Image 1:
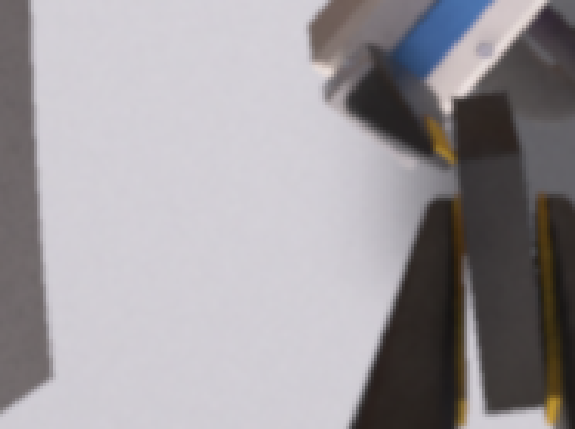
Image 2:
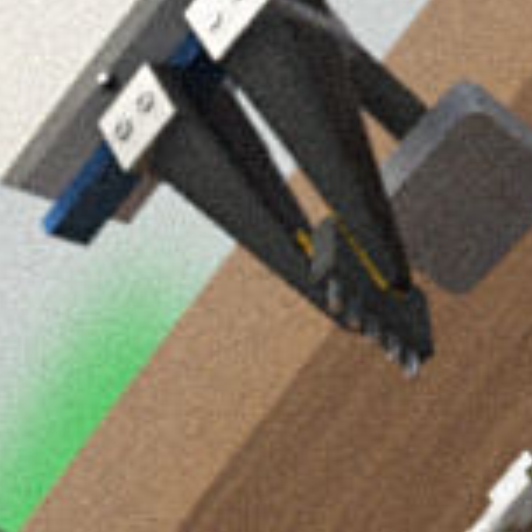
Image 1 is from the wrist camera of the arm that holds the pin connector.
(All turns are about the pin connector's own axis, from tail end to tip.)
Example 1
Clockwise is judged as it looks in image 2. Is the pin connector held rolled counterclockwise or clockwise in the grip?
clockwise
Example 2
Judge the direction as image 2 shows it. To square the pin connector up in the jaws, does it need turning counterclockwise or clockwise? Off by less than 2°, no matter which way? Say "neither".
counterclockwise
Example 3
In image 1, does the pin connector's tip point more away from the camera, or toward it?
away
